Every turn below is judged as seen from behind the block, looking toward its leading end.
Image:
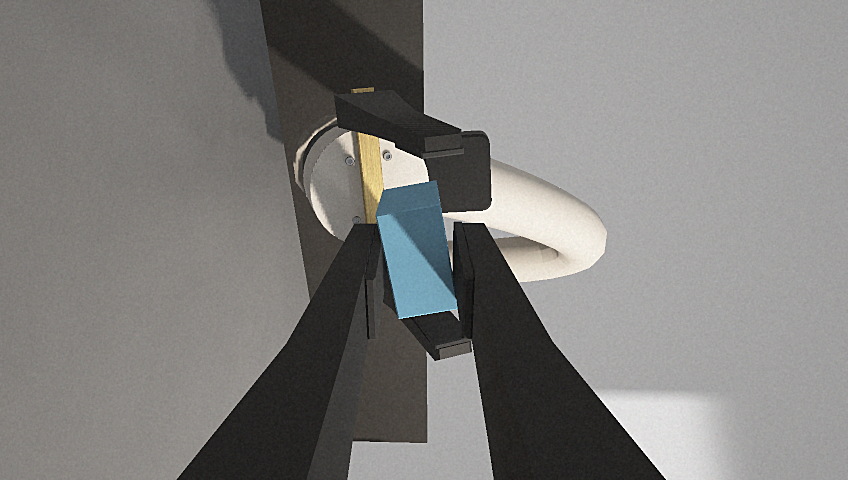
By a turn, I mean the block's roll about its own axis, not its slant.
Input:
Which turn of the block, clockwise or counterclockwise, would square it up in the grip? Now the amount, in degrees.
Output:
clockwise, 10°

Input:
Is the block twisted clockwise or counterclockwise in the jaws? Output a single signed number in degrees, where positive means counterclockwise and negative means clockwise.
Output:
10

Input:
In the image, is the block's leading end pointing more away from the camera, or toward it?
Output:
away
